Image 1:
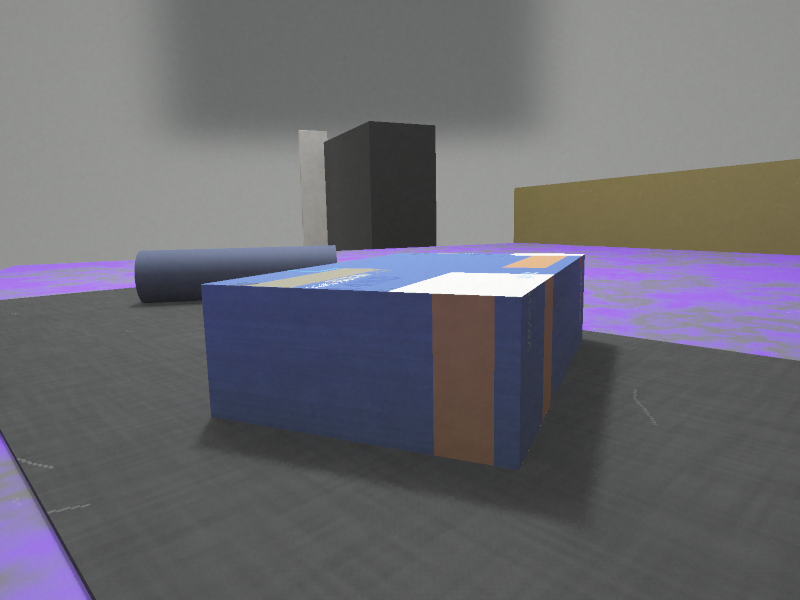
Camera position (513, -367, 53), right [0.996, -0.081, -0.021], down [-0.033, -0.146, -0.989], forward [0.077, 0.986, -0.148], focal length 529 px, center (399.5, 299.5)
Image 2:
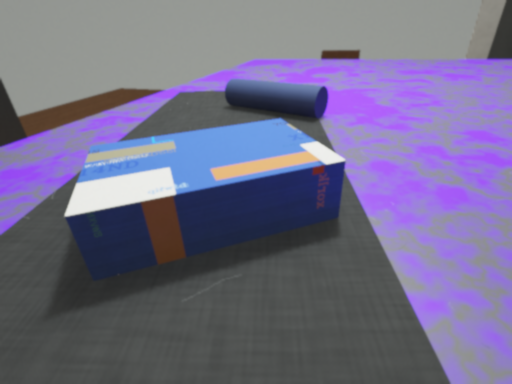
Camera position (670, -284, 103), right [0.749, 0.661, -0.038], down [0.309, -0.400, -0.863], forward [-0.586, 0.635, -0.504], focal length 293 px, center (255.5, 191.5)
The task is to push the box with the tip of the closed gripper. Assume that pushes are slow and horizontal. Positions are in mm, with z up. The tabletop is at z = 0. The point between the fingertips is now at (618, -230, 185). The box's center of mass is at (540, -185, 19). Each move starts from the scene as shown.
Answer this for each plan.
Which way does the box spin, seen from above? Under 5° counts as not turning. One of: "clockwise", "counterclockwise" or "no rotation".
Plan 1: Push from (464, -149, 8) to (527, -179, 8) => no rotation
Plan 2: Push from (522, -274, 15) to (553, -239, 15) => counterclockwise
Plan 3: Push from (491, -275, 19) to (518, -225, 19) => no rotation
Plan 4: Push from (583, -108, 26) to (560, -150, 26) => no rotation
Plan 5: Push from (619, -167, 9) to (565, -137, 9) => counterclockwise
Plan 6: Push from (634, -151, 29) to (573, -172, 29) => counterclockwise
